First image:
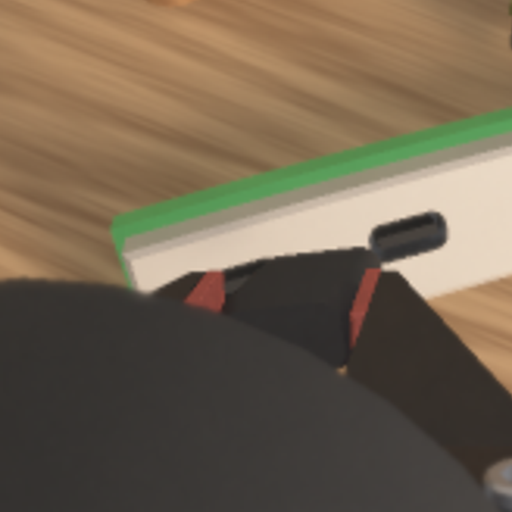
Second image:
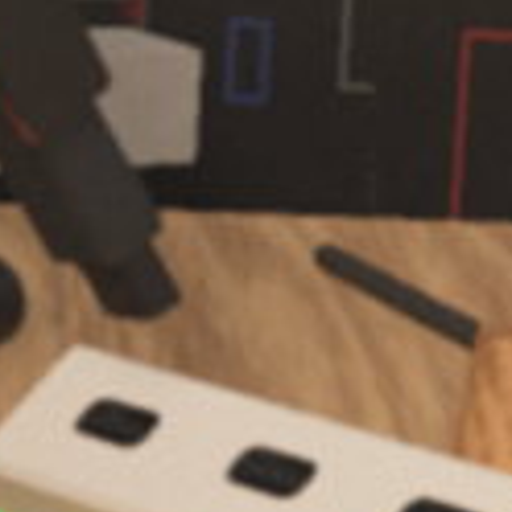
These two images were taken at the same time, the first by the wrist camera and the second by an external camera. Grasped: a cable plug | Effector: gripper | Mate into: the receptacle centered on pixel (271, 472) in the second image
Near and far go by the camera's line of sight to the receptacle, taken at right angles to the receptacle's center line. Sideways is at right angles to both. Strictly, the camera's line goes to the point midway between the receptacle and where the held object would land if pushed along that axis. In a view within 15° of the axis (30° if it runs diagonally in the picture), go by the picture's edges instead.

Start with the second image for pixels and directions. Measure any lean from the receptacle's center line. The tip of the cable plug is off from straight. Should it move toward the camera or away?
away
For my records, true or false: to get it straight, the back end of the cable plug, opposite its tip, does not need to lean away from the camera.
True
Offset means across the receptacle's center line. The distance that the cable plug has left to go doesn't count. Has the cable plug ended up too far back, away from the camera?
Yes
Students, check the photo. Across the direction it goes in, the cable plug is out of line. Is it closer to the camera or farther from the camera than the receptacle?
Farther
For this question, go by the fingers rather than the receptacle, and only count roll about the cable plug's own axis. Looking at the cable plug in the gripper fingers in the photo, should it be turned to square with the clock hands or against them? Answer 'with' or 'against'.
with
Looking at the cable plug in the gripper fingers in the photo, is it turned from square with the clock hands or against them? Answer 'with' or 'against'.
against
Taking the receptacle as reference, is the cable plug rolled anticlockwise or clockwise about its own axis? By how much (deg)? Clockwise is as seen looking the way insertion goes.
6° clockwise
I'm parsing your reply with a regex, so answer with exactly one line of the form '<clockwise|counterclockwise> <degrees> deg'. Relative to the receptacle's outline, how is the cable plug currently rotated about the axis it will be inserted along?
clockwise 6 deg
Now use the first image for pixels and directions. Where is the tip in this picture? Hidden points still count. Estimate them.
(333, 272)
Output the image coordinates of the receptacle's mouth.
(408, 237)
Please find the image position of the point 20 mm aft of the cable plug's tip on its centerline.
(314, 298)
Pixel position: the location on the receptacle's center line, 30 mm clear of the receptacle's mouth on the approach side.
(439, 281)
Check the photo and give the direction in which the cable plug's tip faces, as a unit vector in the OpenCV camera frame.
[0.00, -0.25, 0.97]
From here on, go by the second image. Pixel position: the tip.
(144, 306)
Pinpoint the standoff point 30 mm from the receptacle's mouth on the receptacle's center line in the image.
(189, 334)
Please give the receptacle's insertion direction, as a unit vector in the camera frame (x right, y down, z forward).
[0.34, 0.74, 0.59]
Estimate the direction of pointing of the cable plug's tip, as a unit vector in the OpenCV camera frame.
[0.42, 0.84, 0.34]
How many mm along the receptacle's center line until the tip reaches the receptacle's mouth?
25.7 mm
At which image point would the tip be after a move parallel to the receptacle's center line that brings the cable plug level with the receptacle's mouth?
(213, 421)
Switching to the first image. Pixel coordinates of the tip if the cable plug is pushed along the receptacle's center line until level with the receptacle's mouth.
(319, 235)
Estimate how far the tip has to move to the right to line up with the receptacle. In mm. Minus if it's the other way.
15.7
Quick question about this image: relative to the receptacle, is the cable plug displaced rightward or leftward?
It's displaced leftward.
